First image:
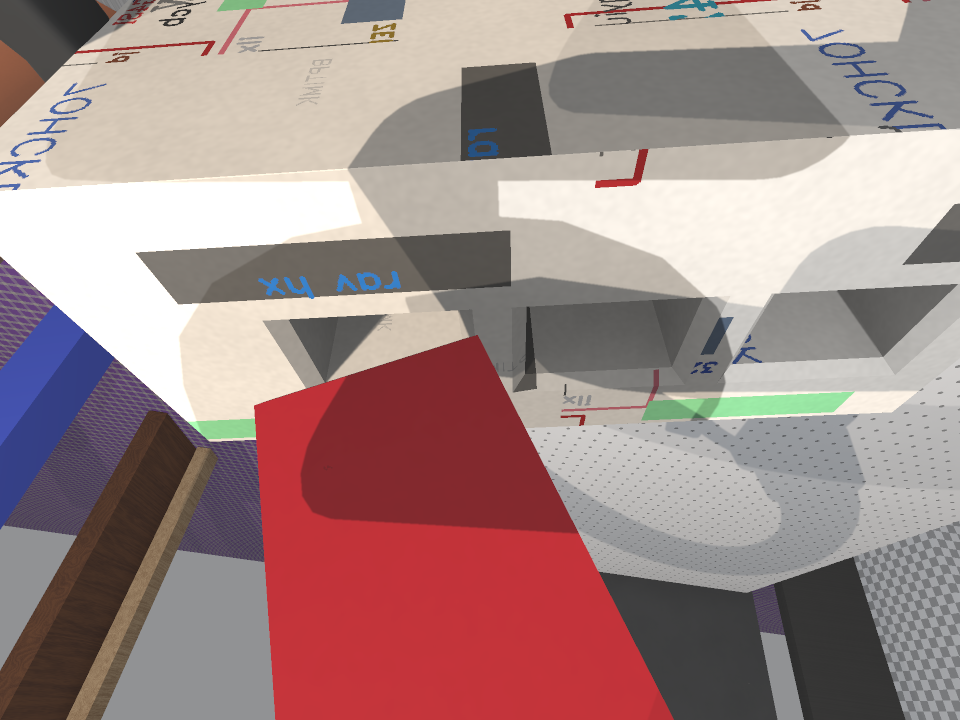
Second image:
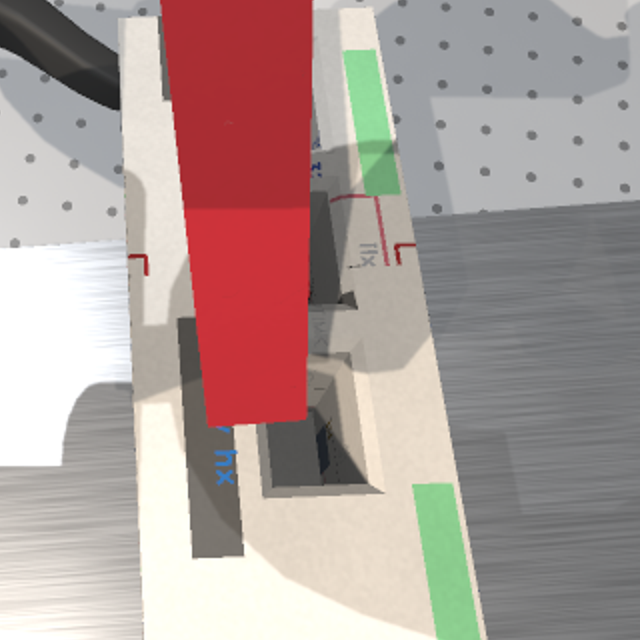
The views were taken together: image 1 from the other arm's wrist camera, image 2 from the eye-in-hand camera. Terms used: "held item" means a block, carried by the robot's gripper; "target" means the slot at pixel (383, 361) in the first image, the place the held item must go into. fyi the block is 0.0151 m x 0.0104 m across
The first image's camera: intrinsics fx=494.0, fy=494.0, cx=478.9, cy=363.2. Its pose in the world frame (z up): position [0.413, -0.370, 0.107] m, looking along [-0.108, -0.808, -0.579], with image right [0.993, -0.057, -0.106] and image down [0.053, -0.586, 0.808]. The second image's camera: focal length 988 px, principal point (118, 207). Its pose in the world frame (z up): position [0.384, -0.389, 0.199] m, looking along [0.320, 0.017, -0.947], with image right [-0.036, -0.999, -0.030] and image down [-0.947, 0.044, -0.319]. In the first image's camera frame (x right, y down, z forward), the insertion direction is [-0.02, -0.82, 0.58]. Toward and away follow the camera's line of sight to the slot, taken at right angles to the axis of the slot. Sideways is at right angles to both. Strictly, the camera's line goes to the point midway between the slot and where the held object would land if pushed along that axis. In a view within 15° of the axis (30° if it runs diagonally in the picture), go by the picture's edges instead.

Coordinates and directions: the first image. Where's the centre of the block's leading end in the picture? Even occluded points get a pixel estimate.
(385, 406)
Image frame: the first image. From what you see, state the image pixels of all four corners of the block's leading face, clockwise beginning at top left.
(269, 400), (465, 338), (476, 411), (314, 466)
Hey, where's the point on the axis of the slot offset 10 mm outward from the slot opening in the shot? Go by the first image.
(373, 452)
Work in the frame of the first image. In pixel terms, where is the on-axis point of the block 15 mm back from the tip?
(444, 610)
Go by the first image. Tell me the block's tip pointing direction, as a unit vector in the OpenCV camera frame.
[-0.34, -0.70, 0.63]
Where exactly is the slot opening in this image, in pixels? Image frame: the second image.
(314, 414)
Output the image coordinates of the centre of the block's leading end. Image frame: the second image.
(249, 368)
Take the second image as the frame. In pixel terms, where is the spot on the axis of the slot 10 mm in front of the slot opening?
(328, 392)
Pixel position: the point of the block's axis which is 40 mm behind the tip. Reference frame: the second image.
(234, 86)
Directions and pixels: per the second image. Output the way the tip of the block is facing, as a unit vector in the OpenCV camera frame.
[0.12, 0.70, 0.70]
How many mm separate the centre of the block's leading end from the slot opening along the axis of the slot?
10.3 mm
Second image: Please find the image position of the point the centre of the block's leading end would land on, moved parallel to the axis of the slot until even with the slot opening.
(241, 393)
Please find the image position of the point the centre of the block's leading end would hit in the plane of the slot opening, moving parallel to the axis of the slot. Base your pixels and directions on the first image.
(396, 303)
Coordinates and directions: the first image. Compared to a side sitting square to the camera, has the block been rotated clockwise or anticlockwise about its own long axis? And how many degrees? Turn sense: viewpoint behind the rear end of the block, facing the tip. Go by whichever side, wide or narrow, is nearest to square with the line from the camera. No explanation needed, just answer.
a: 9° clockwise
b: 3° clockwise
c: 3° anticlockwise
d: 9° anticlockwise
c
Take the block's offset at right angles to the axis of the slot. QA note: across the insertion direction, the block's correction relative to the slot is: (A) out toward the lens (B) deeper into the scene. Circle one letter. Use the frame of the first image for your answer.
B
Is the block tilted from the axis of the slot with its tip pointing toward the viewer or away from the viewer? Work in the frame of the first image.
Away
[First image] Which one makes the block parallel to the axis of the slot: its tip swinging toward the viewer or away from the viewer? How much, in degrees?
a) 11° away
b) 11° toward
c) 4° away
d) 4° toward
b
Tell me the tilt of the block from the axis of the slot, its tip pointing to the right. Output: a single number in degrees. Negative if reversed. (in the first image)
-17
